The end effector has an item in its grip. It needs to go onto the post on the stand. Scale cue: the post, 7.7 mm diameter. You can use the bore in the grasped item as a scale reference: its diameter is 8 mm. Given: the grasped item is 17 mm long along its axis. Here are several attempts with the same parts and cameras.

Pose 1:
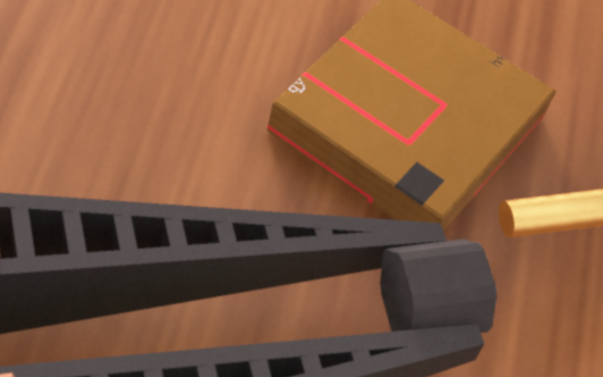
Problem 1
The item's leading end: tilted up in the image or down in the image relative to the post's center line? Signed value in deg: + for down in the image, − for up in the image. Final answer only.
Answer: 0
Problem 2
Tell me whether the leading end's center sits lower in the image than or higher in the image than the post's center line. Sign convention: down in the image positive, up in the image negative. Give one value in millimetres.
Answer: 13
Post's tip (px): [506, 219]
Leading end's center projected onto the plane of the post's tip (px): [518, 279]
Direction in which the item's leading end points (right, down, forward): [0.99, -0.11, 0.12]

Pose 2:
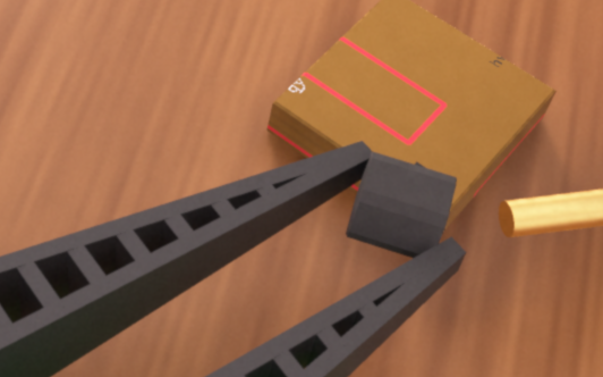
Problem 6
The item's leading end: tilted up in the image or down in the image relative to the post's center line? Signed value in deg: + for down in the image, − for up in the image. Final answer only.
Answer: 25
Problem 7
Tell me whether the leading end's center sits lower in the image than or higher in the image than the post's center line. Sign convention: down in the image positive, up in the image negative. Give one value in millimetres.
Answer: -2
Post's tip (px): [506, 219]
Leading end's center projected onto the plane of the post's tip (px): [510, 211]
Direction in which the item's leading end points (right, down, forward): [0.94, 0.30, -0.15]

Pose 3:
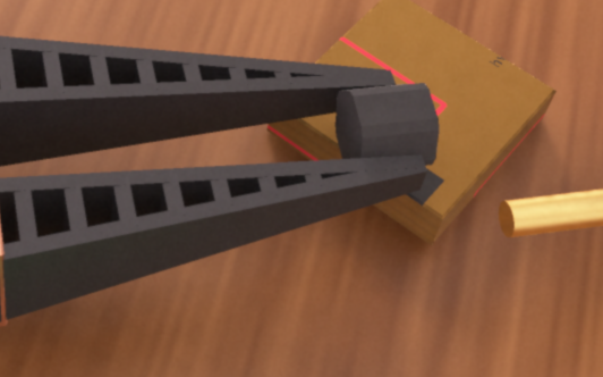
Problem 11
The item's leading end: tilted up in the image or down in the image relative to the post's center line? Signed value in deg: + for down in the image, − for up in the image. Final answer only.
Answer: 0
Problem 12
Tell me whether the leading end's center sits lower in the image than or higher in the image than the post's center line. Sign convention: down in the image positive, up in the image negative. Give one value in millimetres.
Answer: -23
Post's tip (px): [506, 219]
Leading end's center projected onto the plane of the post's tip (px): [456, 119]
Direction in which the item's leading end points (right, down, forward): [0.99, -0.10, 0.12]

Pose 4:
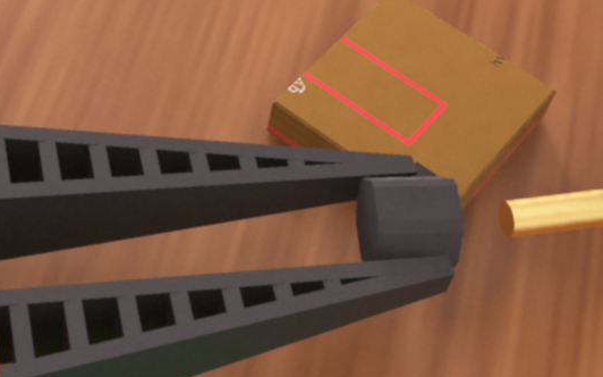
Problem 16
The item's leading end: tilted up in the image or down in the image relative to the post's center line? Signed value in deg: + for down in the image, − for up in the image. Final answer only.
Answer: 6
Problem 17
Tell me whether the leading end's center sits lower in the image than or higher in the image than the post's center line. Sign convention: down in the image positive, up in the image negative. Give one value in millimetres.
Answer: -1
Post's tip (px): [506, 219]
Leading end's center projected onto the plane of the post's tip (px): [504, 214]
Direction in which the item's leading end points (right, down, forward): [1.00, -0.02, 0.04]

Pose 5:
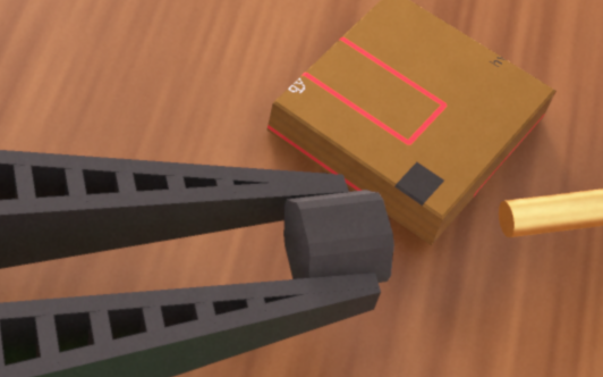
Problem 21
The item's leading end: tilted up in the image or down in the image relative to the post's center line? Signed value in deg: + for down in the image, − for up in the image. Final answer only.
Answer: 0
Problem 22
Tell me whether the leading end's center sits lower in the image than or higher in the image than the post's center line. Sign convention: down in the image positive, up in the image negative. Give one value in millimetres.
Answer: 0
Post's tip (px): [506, 219]
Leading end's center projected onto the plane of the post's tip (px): [506, 219]
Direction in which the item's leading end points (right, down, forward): [0.99, -0.11, 0.12]
